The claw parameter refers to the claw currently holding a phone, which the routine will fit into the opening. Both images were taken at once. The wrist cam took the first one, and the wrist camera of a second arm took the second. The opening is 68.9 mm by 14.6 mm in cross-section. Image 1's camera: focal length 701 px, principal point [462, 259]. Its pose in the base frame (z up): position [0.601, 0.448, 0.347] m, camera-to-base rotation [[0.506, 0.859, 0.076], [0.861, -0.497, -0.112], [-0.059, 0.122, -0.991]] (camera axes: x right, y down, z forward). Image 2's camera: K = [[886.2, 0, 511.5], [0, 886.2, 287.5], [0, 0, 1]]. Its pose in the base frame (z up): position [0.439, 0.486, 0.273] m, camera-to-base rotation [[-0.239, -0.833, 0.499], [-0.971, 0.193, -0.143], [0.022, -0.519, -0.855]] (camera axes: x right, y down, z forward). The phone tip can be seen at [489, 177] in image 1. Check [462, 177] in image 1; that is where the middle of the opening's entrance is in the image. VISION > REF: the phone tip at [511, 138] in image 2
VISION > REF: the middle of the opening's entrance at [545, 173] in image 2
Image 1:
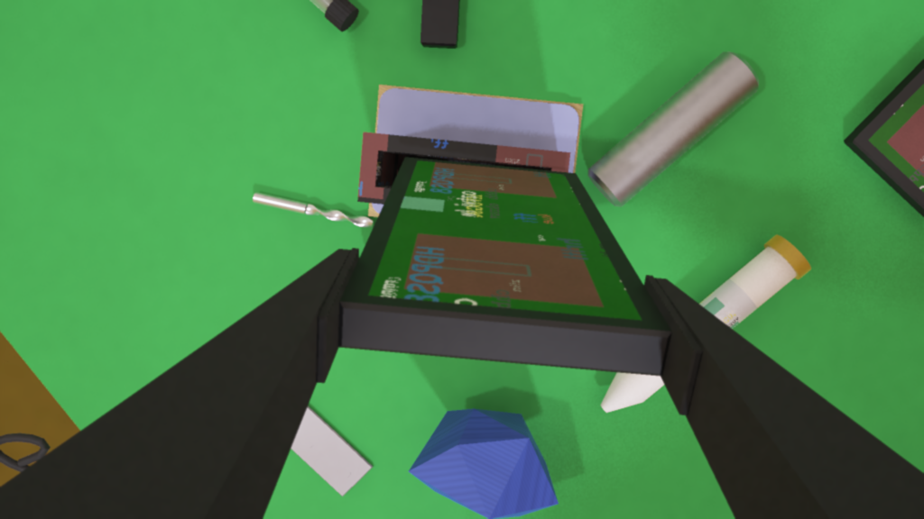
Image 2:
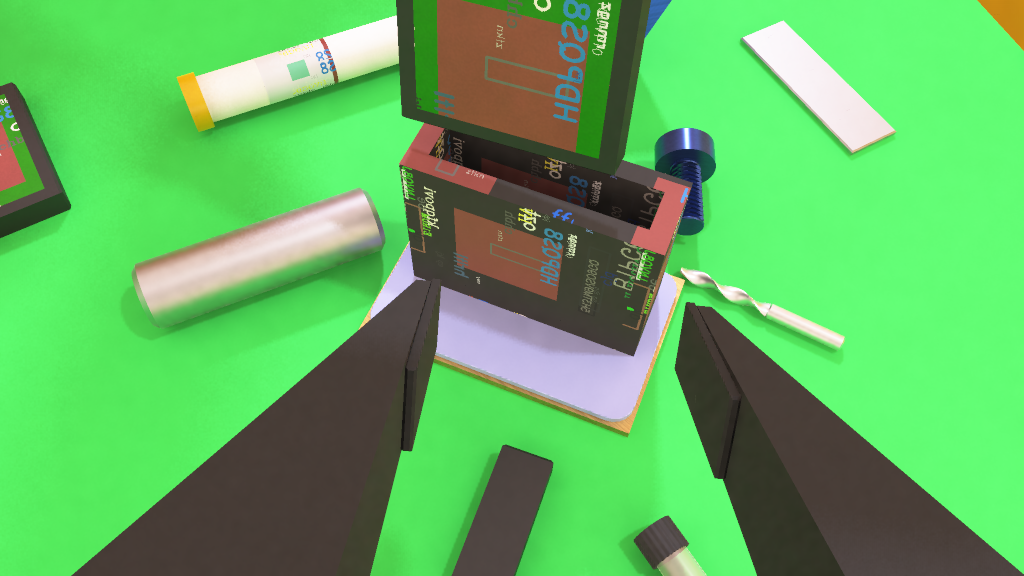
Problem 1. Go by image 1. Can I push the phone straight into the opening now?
Not yet. Tilt the phone's rear end 2° to the left and 13° toward the top of the picture, pivoting on its leading end. Move the phone 10.8 mm to the left. Then guide it straight in.

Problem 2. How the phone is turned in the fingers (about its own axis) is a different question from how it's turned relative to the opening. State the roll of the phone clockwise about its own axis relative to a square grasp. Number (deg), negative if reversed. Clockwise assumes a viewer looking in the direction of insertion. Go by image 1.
0
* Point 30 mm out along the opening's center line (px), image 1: [457, 177]
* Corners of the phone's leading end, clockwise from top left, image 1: [407, 159], [572, 174], [569, 195], [406, 180]
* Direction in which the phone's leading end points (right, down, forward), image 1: [0.02, -0.34, 0.94]
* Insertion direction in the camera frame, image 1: [0.06, -0.12, 0.99]
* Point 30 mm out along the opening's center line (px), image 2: [551, 102]
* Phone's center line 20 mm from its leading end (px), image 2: [514, 77]
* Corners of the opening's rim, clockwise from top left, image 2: [449, 120], [664, 192], [649, 230], [428, 154]
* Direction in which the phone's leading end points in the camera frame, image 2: [-0.05, 0.70, 0.71]
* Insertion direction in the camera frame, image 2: [-0.02, 0.52, 0.85]
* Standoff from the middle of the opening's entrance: 11.9 mm
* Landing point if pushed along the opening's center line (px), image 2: [510, 164]
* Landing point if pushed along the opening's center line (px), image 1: [489, 177]
